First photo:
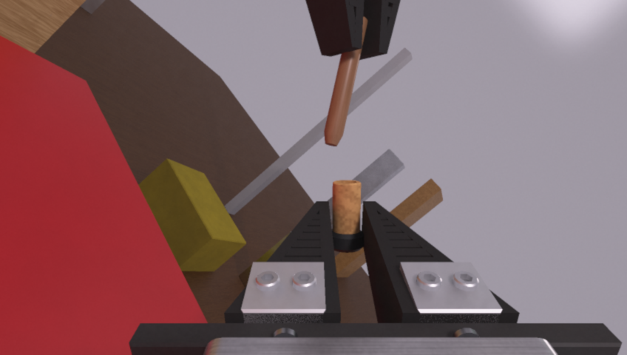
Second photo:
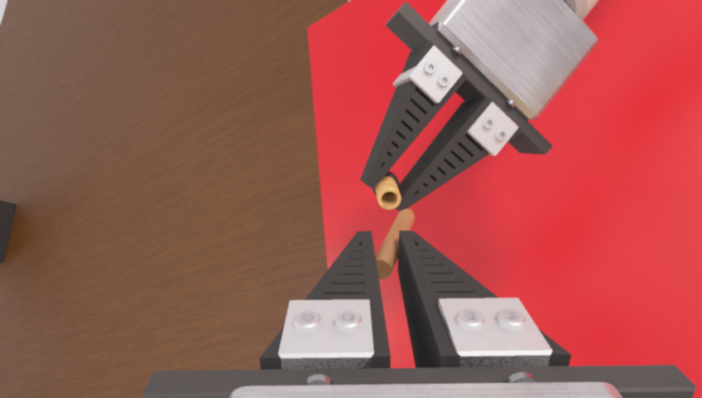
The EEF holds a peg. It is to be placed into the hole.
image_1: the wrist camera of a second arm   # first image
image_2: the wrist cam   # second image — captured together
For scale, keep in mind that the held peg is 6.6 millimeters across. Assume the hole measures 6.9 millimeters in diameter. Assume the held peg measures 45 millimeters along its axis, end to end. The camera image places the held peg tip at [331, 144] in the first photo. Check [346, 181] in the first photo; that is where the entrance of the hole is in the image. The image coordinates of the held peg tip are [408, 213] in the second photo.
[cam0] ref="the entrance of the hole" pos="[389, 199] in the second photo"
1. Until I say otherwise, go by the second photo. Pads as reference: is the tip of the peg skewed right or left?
Right
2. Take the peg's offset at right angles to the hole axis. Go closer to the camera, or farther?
Closer.
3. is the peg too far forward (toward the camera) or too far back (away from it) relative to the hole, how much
too far back, 3.5 mm
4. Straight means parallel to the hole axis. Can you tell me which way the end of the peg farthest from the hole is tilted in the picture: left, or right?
Left
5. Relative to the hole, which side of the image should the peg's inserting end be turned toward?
Left
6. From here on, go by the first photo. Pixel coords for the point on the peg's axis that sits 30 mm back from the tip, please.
[349, 61]
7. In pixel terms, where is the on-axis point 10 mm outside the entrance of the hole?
[347, 153]
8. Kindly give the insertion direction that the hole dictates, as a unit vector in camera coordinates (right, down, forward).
[0.00, 0.99, 0.14]
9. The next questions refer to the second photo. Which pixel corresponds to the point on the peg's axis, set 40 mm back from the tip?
[384, 261]
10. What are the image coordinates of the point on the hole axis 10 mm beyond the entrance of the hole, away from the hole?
[391, 207]
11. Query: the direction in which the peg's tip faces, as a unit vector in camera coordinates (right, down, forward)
[0.30, -0.34, 0.89]
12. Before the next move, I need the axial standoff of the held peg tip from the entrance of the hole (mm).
13.1 mm
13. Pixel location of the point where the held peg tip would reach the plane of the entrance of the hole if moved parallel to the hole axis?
[403, 202]
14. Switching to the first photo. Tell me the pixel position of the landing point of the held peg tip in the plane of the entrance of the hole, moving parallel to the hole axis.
[330, 183]
